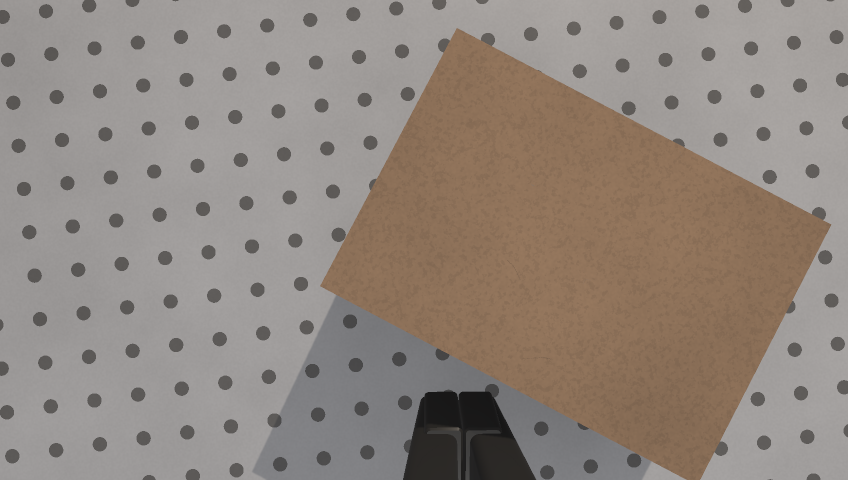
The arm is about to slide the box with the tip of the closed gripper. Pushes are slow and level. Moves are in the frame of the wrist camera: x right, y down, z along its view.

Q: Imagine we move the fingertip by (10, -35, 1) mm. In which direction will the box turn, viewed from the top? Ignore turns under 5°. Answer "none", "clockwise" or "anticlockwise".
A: clockwise

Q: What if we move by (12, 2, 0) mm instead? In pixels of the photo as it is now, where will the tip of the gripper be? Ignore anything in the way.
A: (499, 429)

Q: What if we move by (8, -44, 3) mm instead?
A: (483, 272)

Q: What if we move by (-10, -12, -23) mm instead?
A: (422, 407)
